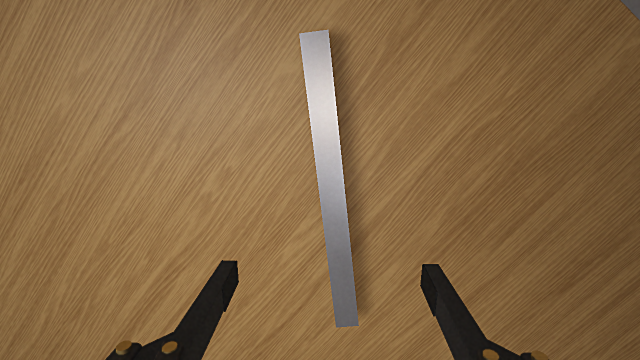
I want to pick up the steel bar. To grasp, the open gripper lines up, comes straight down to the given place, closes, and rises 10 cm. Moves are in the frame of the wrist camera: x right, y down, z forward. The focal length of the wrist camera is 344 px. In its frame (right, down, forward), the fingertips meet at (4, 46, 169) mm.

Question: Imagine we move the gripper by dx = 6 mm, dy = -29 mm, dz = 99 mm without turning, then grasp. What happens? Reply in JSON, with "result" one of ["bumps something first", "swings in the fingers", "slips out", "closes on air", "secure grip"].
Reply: {"result": "closes on air"}

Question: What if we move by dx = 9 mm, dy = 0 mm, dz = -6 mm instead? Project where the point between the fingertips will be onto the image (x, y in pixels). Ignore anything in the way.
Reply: (347, 276)

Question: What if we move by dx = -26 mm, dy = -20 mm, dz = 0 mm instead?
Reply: (276, 232)

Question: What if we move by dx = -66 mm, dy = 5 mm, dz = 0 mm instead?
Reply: (195, 282)

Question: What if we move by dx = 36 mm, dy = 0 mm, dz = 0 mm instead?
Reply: (402, 273)
